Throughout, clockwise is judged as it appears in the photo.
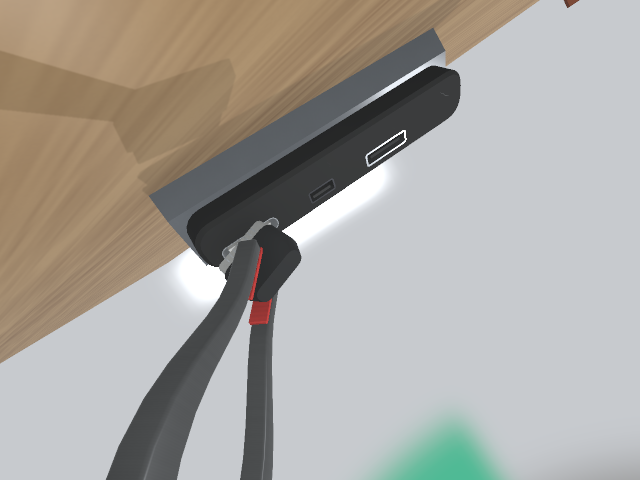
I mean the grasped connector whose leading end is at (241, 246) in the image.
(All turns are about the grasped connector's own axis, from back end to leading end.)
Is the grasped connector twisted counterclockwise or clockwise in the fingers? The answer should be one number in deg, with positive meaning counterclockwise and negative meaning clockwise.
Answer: 16
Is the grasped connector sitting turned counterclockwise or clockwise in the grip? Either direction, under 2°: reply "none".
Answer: counterclockwise
